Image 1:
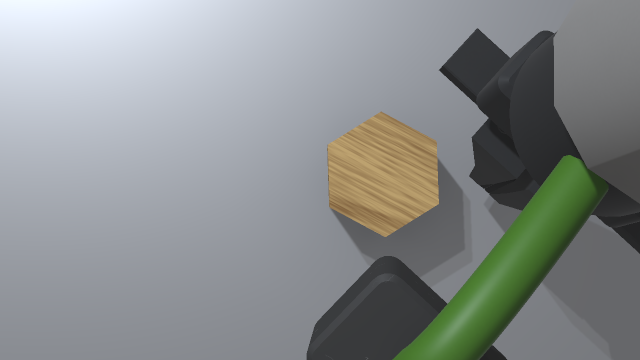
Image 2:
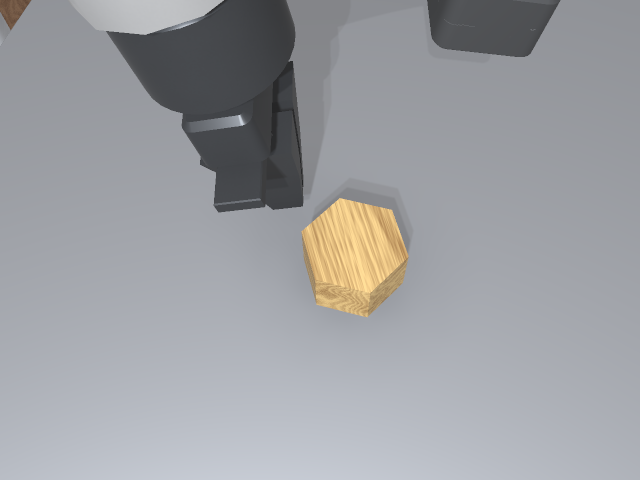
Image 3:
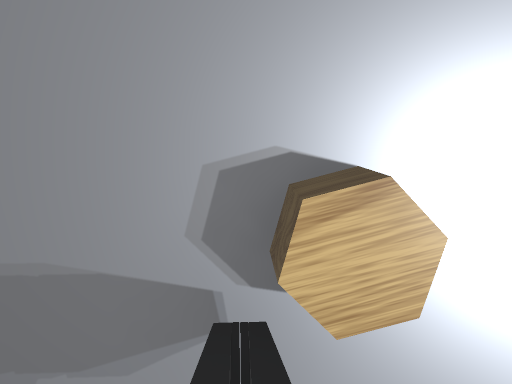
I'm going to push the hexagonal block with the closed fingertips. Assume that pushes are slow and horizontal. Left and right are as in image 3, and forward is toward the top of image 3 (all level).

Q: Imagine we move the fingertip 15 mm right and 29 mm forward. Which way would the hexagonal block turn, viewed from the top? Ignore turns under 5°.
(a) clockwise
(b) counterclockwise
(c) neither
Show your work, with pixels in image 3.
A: The push goes from (239, 339) to (287, 250).
In image 3, it goes mostly up.
The center of mass is at (348, 245).
The push's line passes left of the center of mass.
Pushing up, left of the center of mass, turns it clockwise.
Answer: a

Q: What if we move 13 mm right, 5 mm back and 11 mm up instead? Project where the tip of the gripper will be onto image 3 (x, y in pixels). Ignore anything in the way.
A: (285, 374)

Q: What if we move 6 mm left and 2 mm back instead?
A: (221, 344)

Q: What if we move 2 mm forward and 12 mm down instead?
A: (239, 315)

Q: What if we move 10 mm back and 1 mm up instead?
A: (240, 369)

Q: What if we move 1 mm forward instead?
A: (239, 334)
